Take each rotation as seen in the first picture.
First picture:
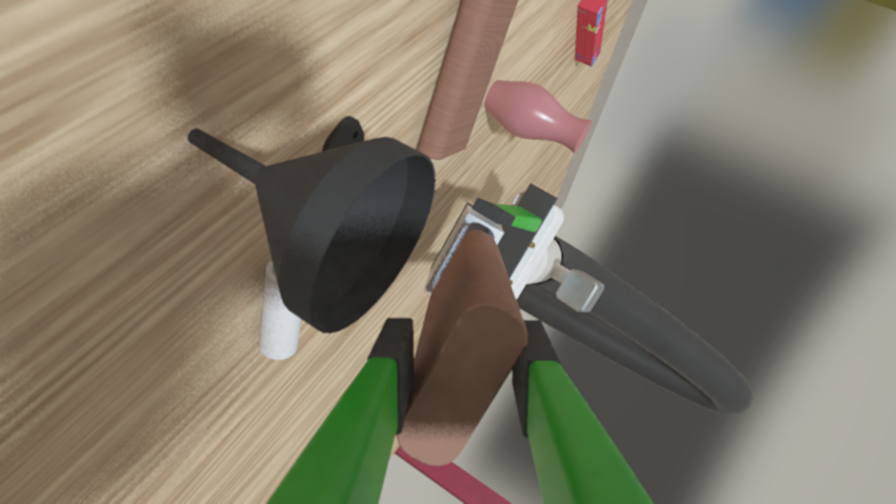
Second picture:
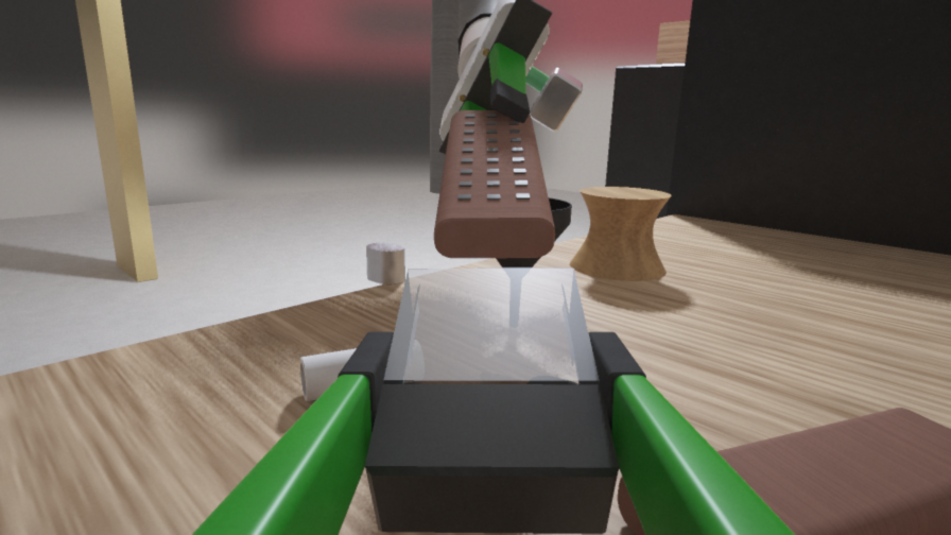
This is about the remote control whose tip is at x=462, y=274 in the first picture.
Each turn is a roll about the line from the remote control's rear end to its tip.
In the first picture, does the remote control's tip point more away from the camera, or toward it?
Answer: Away
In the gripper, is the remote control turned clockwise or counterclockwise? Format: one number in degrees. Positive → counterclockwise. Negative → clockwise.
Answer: -29
